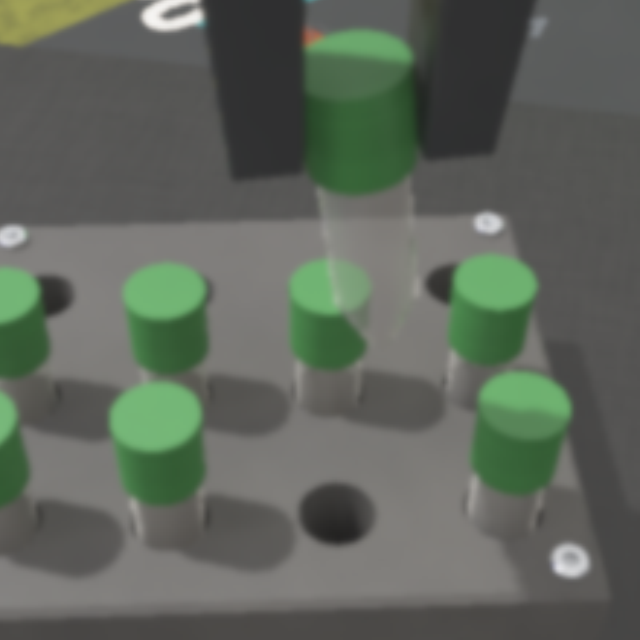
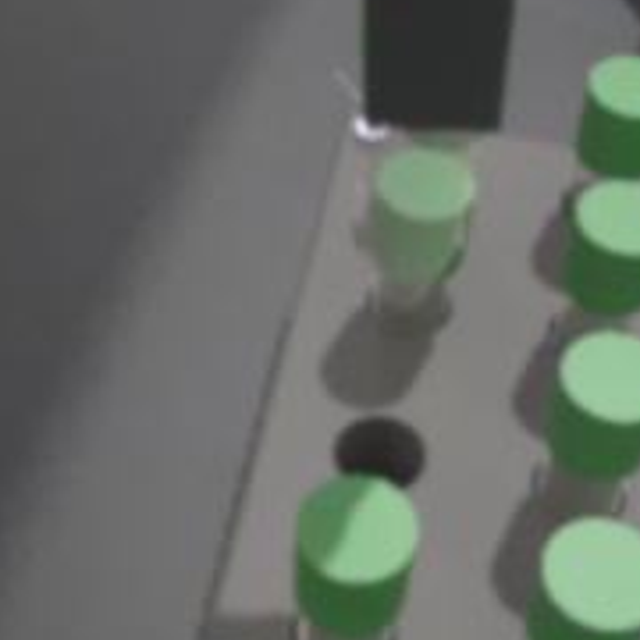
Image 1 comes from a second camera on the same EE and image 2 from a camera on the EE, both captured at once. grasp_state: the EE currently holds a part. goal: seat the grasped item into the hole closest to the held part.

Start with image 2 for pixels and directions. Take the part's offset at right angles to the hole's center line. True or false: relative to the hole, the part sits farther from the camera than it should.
False
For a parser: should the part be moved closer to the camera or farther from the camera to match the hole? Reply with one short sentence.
It should be moved farther from the camera.
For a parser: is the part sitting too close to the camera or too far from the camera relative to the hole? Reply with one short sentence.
It is too close to the camera.
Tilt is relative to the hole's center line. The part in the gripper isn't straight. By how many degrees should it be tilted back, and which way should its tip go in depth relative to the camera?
7°, tip away from the camera
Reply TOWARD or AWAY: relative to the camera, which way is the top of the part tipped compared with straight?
AWAY
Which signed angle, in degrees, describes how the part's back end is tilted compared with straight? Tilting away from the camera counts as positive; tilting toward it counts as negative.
+7°
